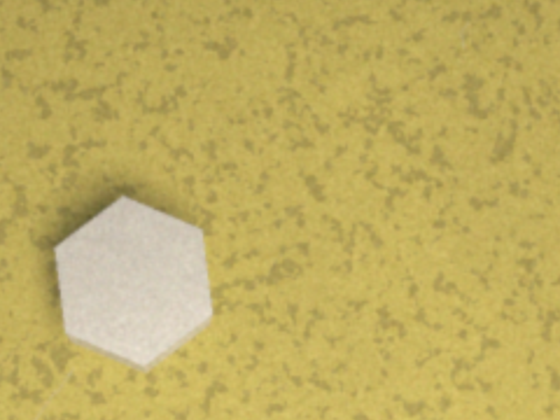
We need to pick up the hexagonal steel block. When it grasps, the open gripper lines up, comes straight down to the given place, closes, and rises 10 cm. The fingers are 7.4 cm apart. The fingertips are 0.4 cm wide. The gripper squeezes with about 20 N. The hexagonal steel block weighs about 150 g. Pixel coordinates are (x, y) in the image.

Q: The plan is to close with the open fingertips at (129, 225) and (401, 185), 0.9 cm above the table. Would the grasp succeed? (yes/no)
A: no
